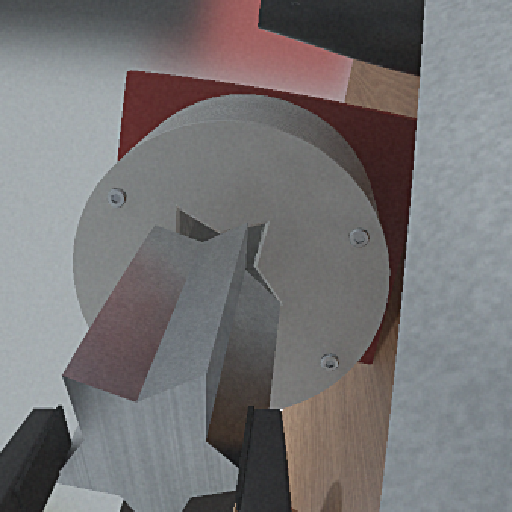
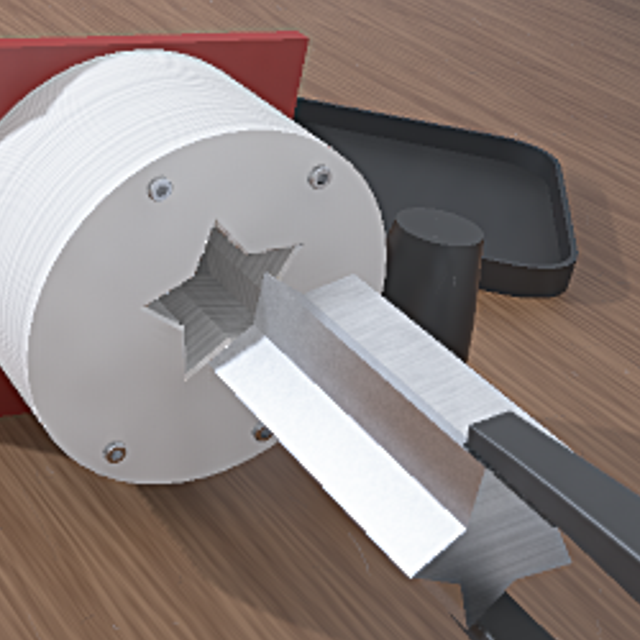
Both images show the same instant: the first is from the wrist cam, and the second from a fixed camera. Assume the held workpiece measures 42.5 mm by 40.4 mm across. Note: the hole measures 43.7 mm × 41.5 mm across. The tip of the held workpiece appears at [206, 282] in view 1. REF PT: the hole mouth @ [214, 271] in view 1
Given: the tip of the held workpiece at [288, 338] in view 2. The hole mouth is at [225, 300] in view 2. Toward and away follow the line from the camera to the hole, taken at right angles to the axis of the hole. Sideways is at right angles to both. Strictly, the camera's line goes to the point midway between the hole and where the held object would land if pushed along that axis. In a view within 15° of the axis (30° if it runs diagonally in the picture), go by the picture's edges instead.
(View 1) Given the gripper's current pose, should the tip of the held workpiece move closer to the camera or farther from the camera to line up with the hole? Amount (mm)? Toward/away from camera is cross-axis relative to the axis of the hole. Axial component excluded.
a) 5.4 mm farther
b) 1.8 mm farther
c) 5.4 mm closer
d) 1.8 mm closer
a

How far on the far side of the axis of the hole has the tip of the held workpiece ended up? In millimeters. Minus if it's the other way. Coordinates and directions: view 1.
-5.4

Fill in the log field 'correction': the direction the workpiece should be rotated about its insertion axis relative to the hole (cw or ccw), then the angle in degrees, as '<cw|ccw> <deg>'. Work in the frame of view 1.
cw 11

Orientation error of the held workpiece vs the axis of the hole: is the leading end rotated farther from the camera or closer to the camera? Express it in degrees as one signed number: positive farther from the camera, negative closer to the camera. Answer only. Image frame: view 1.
0
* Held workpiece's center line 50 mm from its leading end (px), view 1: [174, 373]
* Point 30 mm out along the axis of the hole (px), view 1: [200, 313]
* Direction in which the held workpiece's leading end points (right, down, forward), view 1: [0.00, -0.53, 0.85]
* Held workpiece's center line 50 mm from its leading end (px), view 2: [413, 455]
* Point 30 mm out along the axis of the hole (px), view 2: [289, 360]
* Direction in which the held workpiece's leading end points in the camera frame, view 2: [-0.36, -0.43, 0.83]
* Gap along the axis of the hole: 20.9 mm
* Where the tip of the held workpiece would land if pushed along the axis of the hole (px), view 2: [244, 297]
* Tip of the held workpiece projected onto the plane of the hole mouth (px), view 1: [215, 255]
